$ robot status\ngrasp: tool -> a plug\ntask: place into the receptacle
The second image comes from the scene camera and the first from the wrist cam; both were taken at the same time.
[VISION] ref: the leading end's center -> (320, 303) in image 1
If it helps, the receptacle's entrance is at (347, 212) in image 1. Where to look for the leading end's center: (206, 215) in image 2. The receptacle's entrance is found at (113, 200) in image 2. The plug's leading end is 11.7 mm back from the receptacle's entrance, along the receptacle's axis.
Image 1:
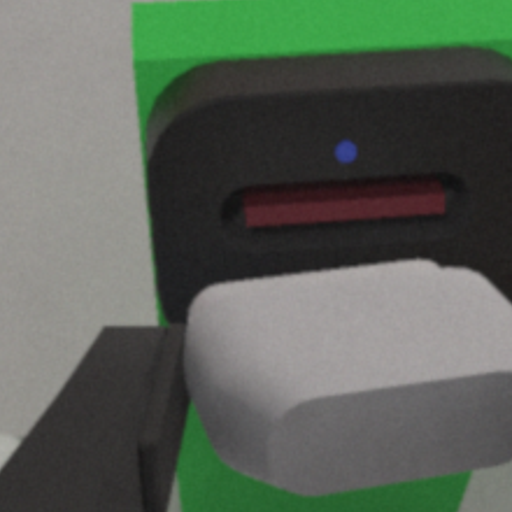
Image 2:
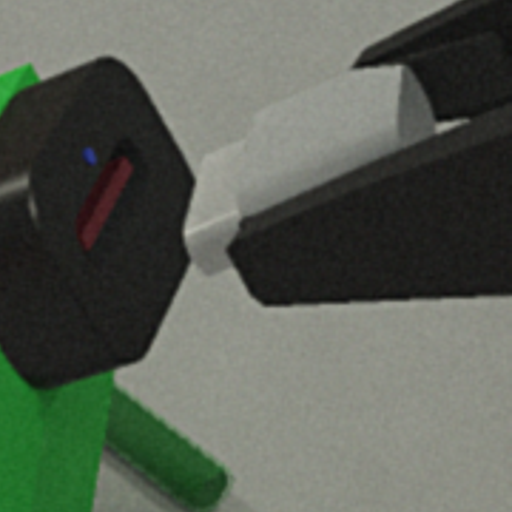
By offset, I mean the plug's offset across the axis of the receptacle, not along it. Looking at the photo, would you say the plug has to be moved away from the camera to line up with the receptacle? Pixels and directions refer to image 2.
Yes
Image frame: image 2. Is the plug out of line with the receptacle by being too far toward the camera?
Yes
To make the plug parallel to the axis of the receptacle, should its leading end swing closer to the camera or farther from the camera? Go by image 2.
Farther
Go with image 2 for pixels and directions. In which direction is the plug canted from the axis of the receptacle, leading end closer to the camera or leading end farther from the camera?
Closer
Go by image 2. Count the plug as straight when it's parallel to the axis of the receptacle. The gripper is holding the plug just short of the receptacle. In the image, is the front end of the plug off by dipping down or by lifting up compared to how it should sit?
down
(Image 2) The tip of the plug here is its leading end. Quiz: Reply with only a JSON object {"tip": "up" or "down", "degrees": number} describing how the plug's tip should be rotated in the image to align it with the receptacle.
{"tip": "up", "degrees": 4}
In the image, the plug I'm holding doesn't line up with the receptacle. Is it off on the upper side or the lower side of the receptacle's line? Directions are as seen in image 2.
lower
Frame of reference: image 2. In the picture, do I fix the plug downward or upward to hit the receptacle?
Fix it upward in the picture.
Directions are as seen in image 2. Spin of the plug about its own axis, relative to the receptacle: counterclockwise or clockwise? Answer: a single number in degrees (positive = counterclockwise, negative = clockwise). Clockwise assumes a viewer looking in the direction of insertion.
-1
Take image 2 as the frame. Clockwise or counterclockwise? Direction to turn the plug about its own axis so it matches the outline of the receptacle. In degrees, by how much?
Counterclockwise, 1°
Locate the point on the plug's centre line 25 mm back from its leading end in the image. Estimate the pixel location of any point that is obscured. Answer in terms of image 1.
(405, 427)
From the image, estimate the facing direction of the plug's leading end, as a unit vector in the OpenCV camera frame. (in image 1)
[-0.29, -0.46, 0.84]
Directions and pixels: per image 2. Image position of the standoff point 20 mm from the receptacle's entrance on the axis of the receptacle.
(261, 146)
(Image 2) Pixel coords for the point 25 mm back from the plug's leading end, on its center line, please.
(408, 128)
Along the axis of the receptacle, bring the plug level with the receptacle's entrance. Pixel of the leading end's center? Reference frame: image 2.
(120, 245)
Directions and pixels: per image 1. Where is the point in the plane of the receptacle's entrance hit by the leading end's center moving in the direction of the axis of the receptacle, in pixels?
(306, 255)
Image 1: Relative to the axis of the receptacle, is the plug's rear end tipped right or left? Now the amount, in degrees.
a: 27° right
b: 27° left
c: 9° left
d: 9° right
d
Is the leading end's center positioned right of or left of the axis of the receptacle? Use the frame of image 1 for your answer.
Left
